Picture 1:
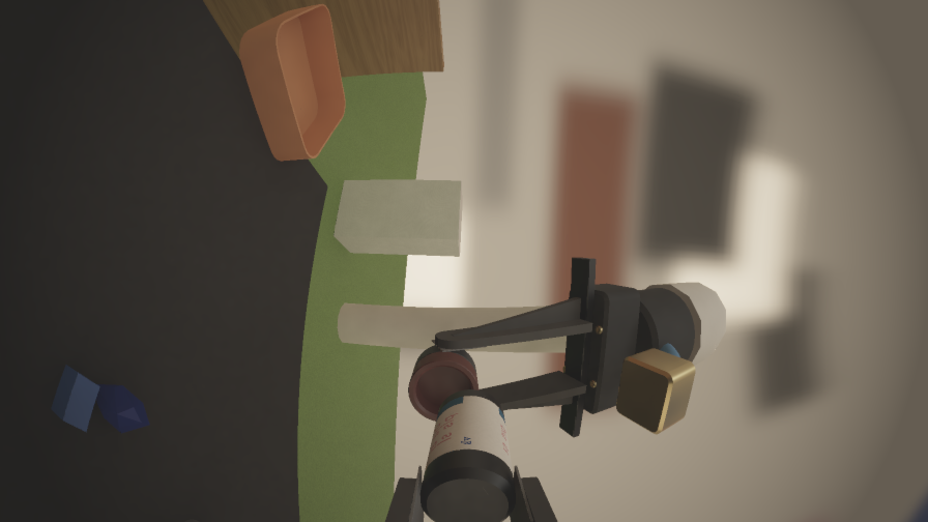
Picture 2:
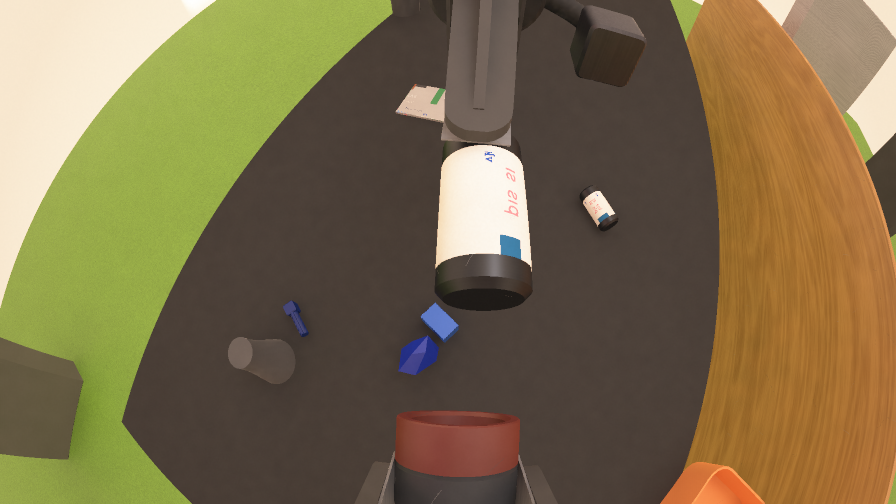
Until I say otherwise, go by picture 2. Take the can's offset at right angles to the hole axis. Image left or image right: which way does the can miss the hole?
Image right

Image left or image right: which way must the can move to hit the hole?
Image left

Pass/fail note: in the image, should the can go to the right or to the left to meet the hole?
To the left

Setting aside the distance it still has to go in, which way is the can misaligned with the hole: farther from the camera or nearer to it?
Nearer

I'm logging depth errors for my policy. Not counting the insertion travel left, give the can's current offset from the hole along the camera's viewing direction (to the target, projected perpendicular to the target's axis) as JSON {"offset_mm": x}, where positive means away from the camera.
{"offset_mm": -11}

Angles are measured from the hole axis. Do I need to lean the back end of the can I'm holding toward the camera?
Yes.

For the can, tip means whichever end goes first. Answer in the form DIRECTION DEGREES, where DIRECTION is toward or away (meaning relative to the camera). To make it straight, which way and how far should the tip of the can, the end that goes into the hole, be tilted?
away 3

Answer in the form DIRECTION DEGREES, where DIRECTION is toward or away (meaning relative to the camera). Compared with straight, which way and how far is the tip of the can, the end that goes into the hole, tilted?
toward 3
